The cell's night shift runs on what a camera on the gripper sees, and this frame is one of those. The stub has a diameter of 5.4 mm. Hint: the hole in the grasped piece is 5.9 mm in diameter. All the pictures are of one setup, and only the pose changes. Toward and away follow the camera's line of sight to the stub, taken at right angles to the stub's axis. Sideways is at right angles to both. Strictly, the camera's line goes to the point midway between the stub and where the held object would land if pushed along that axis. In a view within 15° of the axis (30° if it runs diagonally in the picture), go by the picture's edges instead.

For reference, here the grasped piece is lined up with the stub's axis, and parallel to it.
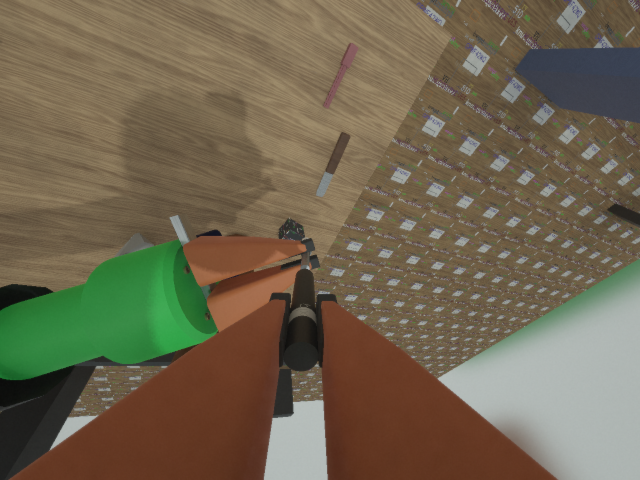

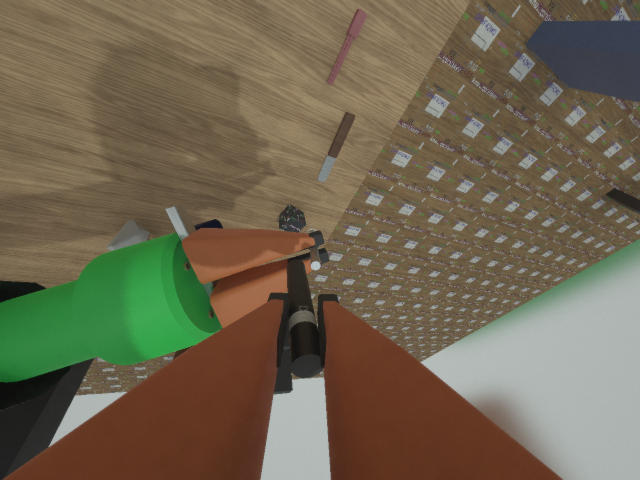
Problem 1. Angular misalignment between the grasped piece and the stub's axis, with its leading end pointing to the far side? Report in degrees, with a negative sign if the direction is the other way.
-5.6
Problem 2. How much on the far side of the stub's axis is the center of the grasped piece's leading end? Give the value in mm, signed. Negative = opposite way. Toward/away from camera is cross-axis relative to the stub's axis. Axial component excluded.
-0.6
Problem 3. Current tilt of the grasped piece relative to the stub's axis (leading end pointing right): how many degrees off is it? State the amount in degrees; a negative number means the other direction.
-5.8
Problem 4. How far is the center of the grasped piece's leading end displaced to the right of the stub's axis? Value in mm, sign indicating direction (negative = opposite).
-10.9
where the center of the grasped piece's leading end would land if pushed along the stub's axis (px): (296, 265)

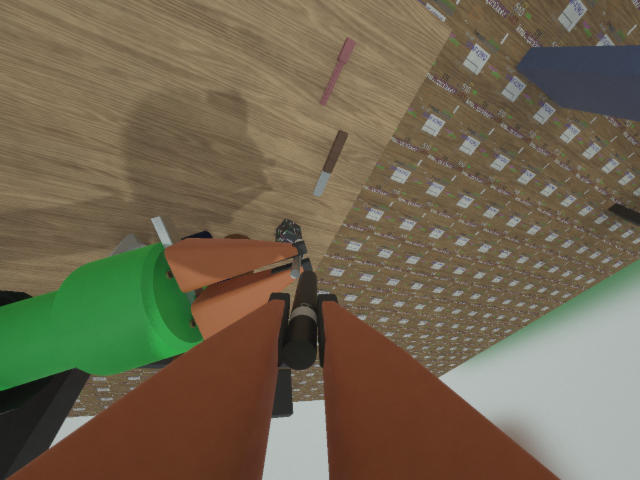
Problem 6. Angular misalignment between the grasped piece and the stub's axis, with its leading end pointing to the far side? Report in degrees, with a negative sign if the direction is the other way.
1.5
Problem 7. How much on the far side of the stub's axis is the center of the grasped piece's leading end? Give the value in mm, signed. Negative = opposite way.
0.6
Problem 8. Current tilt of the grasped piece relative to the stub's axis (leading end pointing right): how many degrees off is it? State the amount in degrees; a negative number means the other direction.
2.6
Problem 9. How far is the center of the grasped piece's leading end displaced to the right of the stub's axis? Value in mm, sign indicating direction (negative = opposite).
7.5
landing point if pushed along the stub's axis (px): (308, 276)

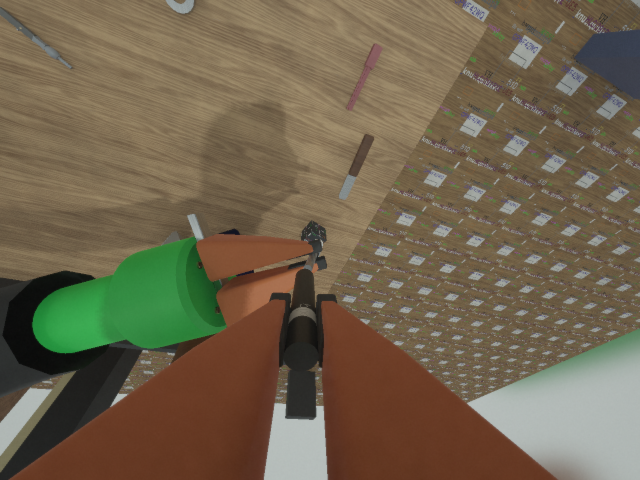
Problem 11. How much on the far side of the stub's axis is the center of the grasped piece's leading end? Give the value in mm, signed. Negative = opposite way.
0.1
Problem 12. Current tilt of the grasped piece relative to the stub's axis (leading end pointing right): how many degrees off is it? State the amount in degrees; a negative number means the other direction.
-7.6
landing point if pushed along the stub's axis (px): (307, 269)

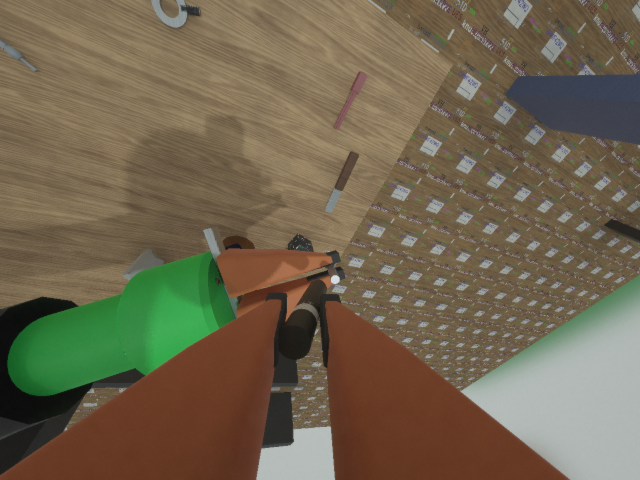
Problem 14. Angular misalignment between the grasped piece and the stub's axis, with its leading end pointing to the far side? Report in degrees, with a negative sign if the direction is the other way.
8.4
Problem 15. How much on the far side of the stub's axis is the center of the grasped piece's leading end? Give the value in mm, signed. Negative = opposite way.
-2.7
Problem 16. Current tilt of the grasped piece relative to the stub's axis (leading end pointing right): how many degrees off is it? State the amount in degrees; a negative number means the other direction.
7.6
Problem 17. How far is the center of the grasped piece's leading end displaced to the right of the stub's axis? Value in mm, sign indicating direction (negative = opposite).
-11.0
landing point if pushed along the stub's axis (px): (316, 279)

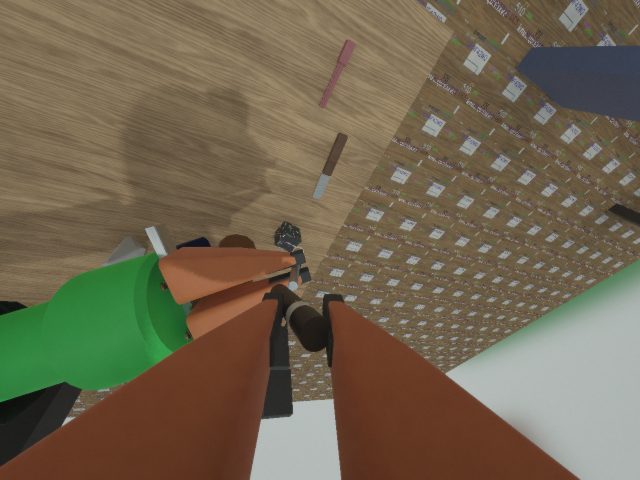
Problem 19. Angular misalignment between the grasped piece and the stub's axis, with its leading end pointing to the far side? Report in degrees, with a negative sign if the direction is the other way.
18.4
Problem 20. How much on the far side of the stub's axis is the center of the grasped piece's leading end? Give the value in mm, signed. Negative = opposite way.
4.5
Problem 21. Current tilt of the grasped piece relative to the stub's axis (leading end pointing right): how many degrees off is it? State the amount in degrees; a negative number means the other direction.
-14.4
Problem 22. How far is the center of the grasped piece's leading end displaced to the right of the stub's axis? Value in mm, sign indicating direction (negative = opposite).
-6.4
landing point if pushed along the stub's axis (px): (279, 291)

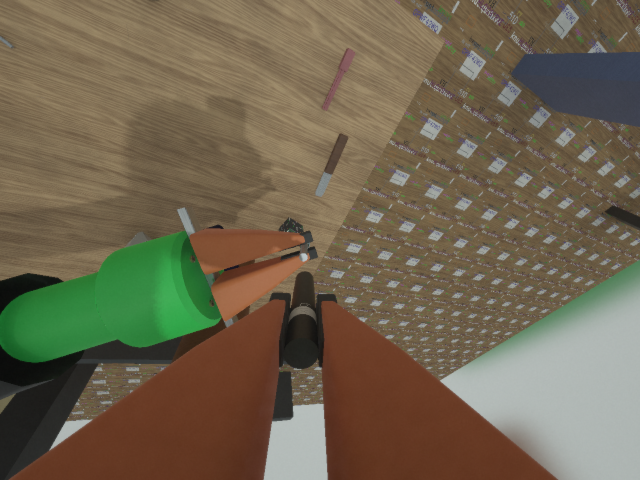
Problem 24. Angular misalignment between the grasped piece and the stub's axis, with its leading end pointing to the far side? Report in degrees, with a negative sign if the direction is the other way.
1.9
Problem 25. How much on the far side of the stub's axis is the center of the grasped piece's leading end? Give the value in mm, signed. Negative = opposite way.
5.7
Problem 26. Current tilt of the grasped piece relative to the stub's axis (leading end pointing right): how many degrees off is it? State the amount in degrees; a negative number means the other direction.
0.1
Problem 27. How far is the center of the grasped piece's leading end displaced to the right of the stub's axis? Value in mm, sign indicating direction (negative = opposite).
1.4
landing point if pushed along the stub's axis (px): (305, 265)

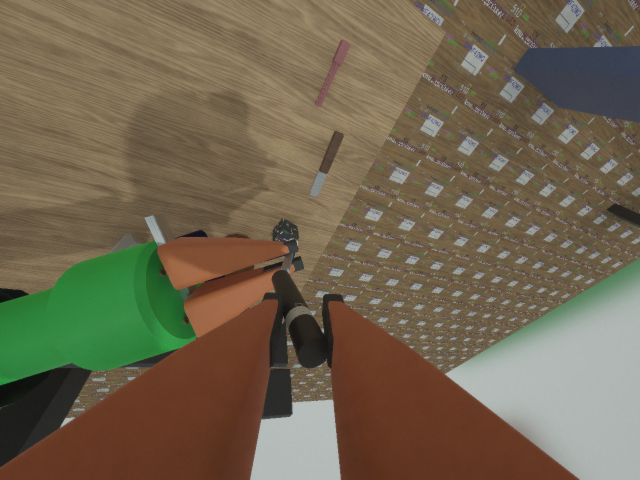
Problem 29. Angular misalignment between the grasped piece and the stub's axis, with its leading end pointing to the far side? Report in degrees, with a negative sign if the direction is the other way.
5.2
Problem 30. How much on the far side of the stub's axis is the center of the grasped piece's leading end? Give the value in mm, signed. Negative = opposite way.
0.8
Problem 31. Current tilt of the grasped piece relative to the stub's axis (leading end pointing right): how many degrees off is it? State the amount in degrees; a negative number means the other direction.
-15.6
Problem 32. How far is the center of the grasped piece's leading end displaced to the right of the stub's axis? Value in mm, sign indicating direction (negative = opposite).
-1.0
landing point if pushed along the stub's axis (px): (282, 272)
